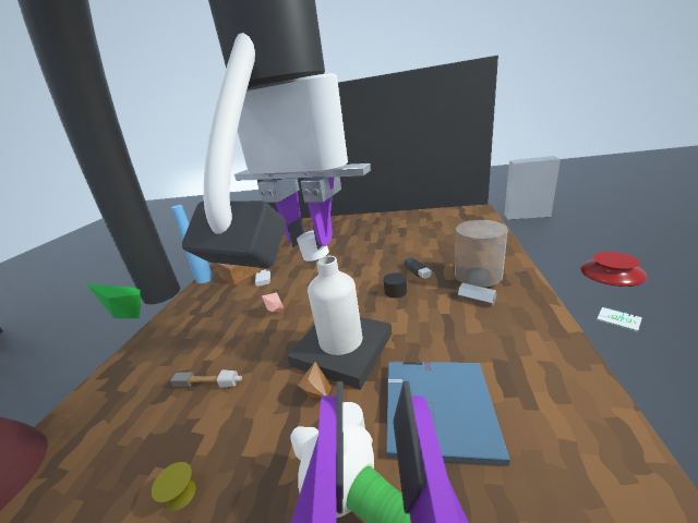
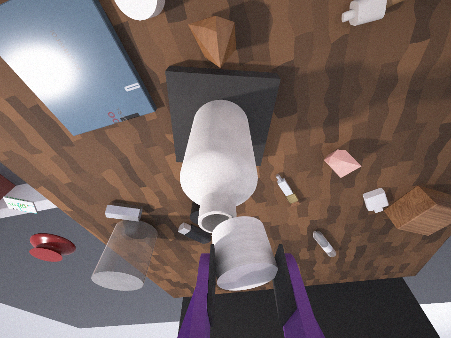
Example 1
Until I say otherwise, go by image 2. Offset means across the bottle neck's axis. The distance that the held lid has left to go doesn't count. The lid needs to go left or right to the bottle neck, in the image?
Left
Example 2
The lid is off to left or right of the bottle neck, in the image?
Right
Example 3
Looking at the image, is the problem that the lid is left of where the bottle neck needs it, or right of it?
It's right of it.
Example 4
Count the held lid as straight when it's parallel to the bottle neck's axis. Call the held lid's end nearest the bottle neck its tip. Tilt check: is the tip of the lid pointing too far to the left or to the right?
left
